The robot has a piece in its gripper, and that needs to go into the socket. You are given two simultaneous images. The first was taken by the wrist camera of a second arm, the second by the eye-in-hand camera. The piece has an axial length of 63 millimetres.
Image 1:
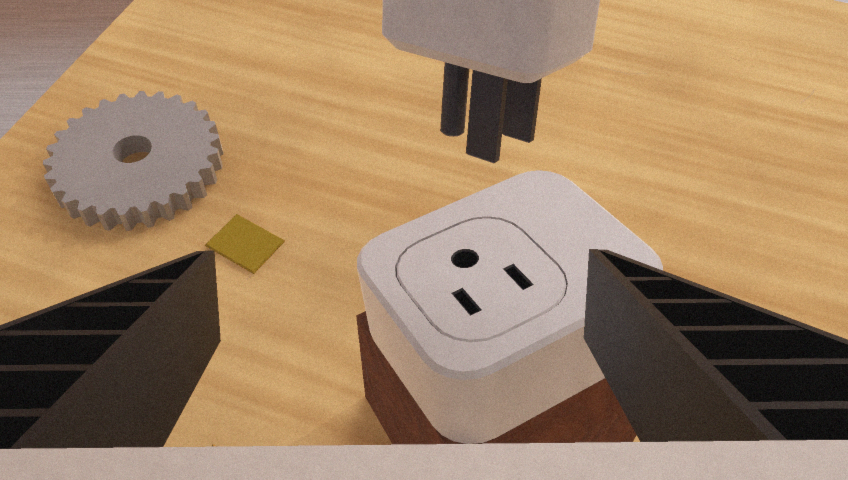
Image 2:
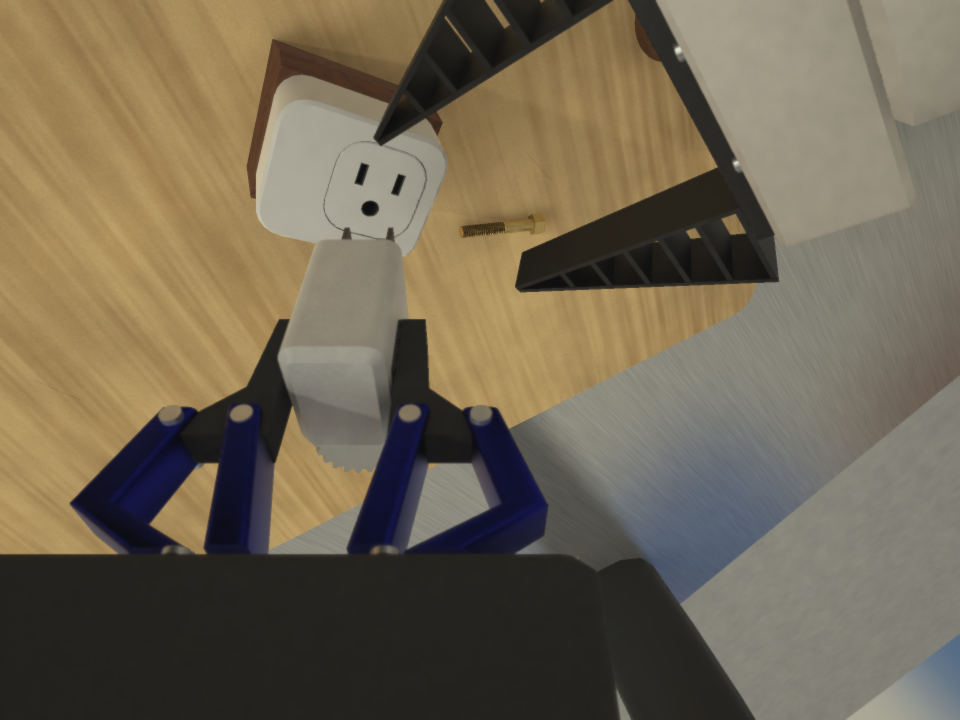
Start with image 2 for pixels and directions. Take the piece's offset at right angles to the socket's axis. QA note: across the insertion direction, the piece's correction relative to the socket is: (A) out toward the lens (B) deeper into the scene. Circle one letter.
A
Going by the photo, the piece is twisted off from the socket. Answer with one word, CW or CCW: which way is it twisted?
CCW
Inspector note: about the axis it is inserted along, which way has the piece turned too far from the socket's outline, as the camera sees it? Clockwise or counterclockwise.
counterclockwise
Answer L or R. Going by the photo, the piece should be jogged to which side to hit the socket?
R
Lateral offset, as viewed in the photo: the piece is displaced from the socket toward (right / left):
Left
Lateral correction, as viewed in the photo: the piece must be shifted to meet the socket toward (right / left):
Right
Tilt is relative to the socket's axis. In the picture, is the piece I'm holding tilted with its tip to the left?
No
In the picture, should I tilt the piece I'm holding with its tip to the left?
Yes
